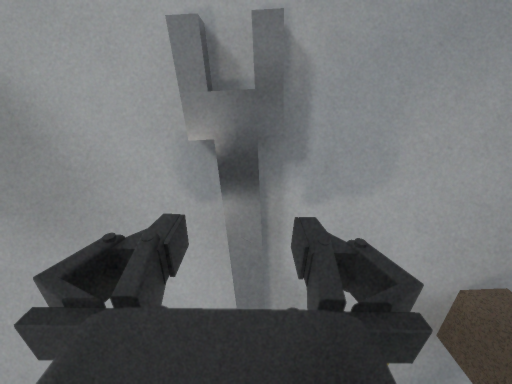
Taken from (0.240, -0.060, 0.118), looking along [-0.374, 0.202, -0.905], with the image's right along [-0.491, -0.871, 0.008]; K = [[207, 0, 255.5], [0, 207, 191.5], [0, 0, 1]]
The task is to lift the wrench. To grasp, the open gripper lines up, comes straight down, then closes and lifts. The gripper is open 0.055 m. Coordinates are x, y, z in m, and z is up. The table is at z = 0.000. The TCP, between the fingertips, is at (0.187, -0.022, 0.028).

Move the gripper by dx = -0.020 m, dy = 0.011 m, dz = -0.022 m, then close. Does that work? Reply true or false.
true

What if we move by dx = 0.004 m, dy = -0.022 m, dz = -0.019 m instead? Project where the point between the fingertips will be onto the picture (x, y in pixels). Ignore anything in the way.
(270, 191)

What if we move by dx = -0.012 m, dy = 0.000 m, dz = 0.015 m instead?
(251, 267)

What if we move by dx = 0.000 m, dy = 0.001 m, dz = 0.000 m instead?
(238, 232)

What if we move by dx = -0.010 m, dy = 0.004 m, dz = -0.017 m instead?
(244, 228)
